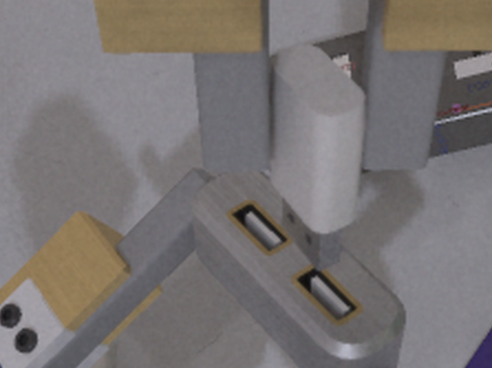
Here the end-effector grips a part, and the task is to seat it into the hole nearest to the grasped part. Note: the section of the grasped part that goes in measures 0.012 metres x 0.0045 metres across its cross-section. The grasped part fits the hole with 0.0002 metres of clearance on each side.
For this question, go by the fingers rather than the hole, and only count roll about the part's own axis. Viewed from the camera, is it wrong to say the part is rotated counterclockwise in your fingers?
No

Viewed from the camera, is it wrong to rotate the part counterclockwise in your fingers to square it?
Yes

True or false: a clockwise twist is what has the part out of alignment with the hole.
True

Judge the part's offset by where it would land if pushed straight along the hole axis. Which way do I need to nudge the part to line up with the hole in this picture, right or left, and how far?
Right, 3.5 mm
